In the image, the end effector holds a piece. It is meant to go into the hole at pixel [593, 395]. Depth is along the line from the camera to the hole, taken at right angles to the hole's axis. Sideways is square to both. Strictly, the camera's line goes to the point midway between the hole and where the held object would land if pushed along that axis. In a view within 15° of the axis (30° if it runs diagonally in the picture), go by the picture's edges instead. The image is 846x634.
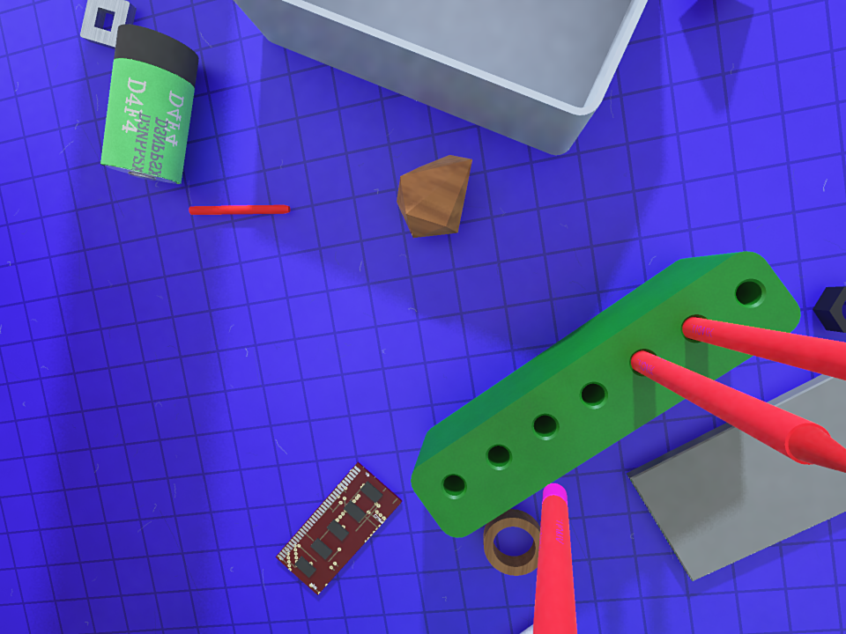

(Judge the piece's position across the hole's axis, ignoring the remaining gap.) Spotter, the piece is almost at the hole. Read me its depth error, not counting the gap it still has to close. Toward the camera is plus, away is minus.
-17.7 mm
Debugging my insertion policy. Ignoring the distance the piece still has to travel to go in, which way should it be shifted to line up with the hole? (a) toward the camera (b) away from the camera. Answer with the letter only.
a
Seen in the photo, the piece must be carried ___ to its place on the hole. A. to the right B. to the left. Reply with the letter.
A
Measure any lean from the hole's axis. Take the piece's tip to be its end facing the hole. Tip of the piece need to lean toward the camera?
Yes
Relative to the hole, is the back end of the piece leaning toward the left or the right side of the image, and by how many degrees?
Toward the left side, 5 degrees
